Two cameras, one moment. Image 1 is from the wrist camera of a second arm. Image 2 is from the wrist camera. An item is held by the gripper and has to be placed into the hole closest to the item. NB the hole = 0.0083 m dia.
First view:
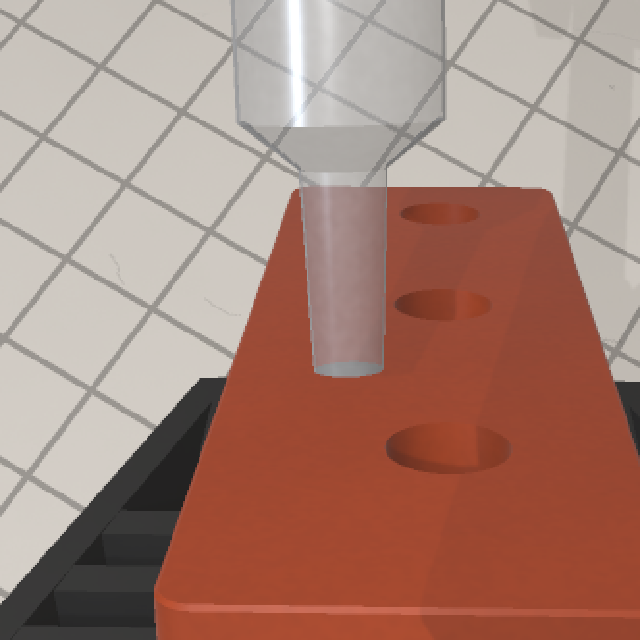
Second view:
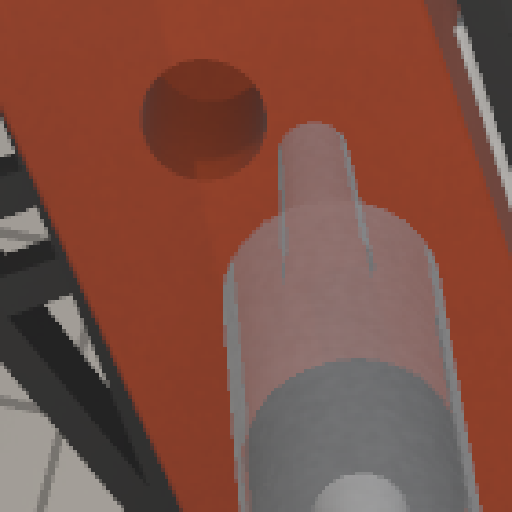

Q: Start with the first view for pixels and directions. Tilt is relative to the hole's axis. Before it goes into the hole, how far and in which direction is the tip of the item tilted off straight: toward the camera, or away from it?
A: 8.3° toward the camera

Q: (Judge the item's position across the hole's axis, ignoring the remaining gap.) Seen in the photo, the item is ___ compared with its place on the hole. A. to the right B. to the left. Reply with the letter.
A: B

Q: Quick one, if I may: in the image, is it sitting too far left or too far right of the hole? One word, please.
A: left

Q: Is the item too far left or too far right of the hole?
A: left

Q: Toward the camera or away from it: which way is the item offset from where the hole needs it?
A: Away
